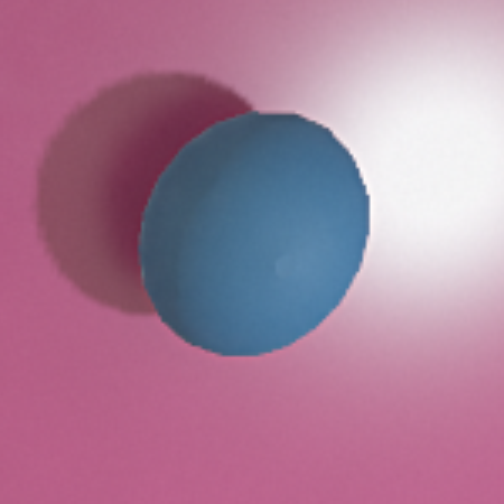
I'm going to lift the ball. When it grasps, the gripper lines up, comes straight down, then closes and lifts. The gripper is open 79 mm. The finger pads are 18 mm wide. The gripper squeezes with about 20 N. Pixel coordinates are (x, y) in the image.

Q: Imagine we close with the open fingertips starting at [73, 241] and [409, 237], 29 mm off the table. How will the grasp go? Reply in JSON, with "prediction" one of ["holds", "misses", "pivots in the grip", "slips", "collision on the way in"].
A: {"prediction": "holds"}
